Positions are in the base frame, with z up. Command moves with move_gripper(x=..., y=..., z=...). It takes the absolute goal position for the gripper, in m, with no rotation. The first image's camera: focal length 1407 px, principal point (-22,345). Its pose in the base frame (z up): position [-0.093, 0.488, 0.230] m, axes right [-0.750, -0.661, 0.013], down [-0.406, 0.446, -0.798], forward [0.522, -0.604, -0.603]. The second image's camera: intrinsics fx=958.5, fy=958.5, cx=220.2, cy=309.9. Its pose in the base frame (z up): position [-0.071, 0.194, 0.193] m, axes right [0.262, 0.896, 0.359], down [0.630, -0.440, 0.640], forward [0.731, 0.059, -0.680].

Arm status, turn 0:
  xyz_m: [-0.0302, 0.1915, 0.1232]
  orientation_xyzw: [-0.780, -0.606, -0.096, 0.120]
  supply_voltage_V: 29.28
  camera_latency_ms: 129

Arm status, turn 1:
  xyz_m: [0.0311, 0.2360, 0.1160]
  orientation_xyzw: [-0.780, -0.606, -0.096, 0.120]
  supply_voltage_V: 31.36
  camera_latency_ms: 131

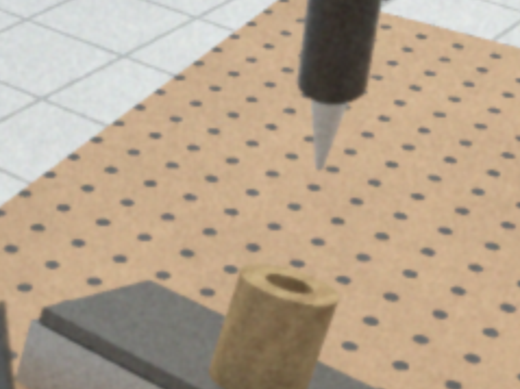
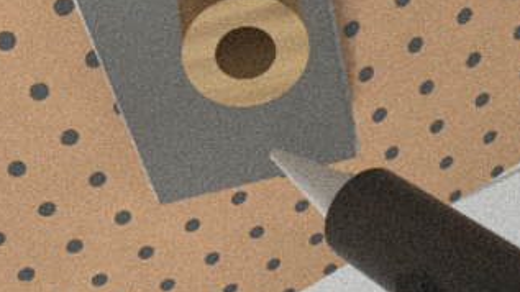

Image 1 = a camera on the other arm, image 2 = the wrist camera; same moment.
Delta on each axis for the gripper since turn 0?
[0.0613, 0.0445, -0.0072]
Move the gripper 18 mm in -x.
move_gripper(x=0.0131, y=0.2360, z=0.1160)
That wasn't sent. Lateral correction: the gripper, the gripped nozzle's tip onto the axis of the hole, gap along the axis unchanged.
move_gripper(x=0.0299, y=0.2340, z=0.1154)
